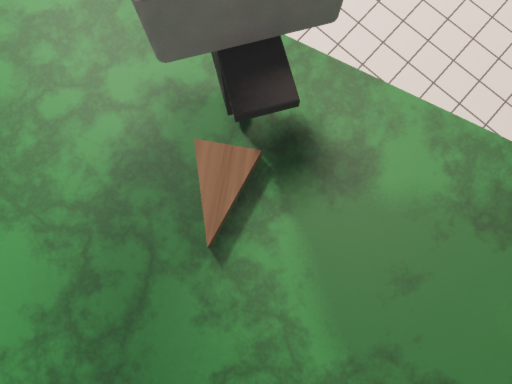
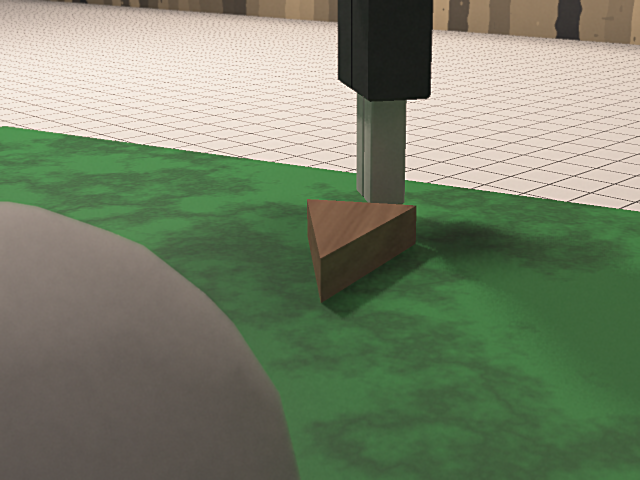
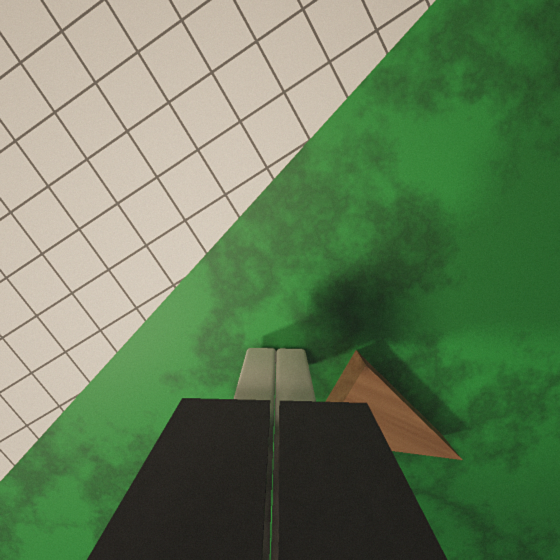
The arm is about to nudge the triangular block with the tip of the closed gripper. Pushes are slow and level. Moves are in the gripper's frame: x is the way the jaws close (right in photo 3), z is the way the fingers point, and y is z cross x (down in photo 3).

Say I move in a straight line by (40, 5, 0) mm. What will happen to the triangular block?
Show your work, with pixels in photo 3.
The push goes from (276, 361) to (374, 375).
In photo 3, it goes mostly right.
The center of mass is at (377, 412).
The push's line passes above the center of mass.
Pushing right, above the center of mass, turns it clockwise.
Answer: It slides, and turns clockwise by about 40° (seen from above).
